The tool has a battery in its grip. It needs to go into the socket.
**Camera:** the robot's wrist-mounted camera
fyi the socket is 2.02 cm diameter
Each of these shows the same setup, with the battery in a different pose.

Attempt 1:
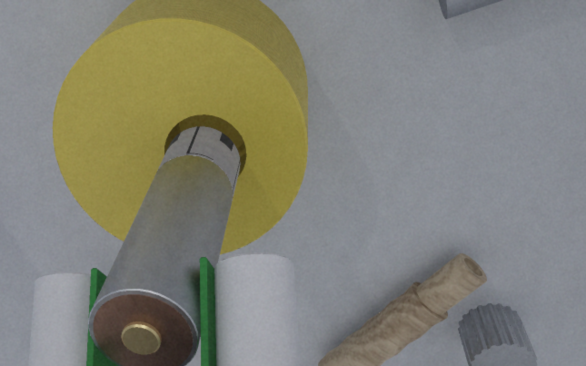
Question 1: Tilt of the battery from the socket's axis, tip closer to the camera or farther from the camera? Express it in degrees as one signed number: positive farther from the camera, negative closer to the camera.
+1
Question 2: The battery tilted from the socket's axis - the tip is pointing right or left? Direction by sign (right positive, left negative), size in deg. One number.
+1
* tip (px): [203, 161]
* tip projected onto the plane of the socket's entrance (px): [203, 160]

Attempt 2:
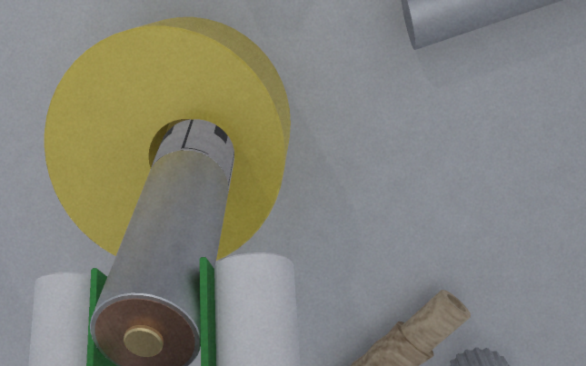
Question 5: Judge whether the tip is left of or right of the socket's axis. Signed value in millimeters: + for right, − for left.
+3
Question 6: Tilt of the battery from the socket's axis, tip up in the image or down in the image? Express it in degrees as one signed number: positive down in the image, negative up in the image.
-12
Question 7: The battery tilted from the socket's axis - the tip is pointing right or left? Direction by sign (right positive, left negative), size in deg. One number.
-2
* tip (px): [197, 154]
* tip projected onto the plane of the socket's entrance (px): [200, 148]

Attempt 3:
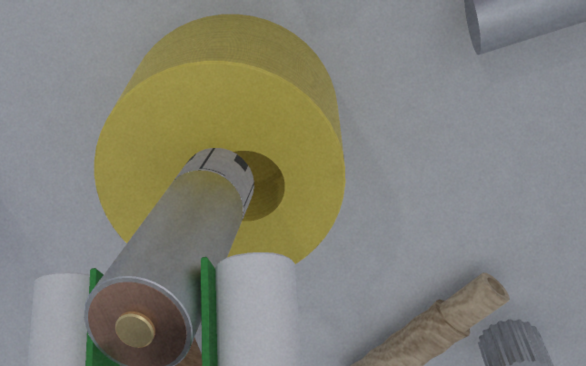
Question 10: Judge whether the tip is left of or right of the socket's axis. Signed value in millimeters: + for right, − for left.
-7
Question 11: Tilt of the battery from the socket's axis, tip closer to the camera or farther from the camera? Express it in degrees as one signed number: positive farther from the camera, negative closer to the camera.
+8
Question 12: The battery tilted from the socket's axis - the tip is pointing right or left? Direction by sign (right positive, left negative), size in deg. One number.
+7
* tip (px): [217, 183]
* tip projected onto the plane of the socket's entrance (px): [218, 179]

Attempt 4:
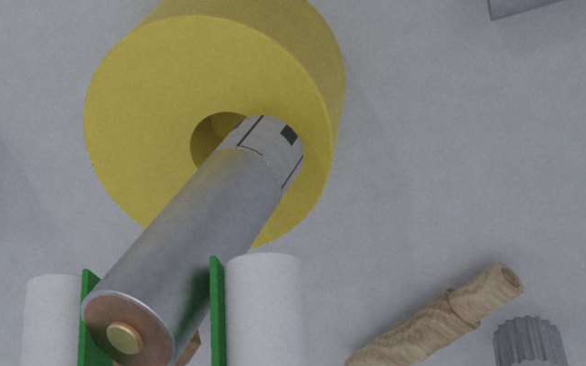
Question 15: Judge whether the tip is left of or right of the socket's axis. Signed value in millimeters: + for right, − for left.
+8
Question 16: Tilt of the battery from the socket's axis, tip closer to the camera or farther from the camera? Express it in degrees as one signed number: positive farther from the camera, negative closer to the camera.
-5
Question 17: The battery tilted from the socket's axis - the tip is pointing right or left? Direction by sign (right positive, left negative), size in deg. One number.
+9
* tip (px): [265, 151]
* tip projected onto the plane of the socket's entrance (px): [268, 144]

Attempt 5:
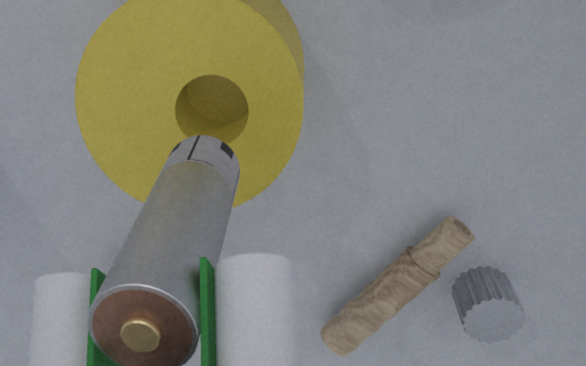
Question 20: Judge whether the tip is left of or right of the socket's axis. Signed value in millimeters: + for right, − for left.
+3
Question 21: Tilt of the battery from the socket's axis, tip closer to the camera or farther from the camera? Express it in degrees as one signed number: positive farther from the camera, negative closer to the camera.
+1
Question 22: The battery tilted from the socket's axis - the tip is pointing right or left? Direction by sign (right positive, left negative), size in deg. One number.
+1
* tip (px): [203, 170]
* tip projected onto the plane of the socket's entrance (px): [214, 135]
